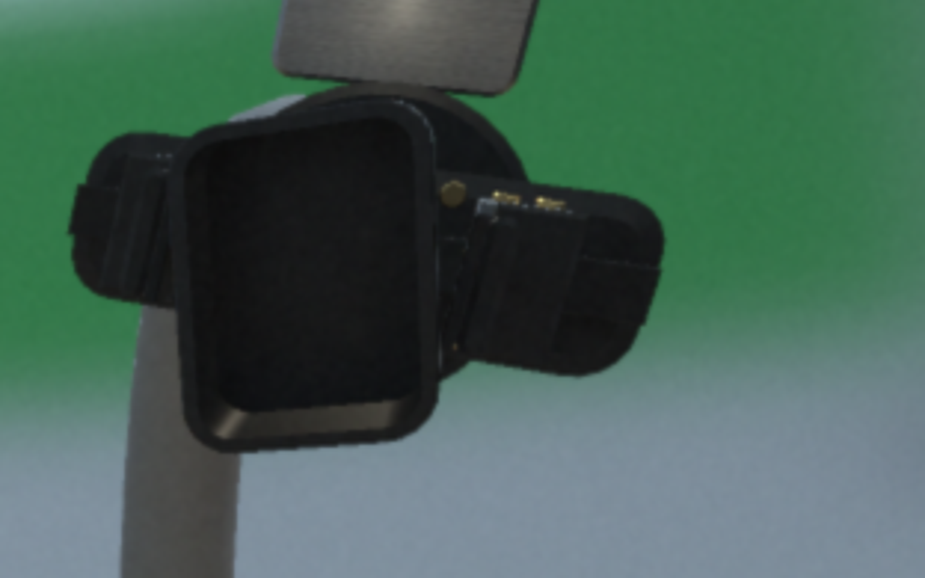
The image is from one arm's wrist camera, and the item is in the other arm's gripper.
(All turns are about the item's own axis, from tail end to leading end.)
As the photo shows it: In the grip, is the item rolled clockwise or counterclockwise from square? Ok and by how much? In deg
counterclockwise, 16 degrees

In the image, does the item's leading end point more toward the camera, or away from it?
toward
